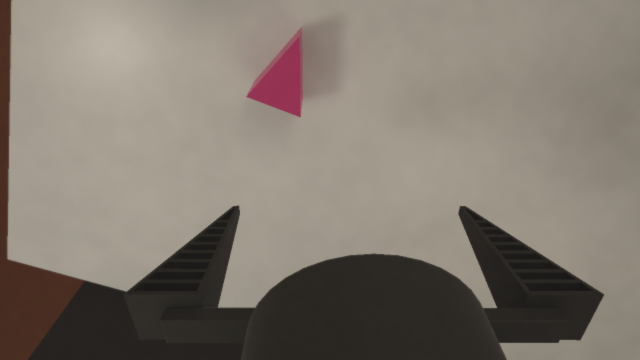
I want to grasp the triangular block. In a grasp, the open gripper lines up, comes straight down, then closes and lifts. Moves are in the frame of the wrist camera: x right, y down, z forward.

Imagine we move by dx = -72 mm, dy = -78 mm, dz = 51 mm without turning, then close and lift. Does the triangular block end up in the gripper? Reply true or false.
true

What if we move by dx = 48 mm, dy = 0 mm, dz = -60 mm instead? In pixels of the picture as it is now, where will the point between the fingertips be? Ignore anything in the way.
(504, 223)

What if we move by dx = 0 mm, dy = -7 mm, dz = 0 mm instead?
(349, 196)

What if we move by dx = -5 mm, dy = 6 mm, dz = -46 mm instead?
(345, 234)

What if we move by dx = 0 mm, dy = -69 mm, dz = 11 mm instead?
(347, 75)
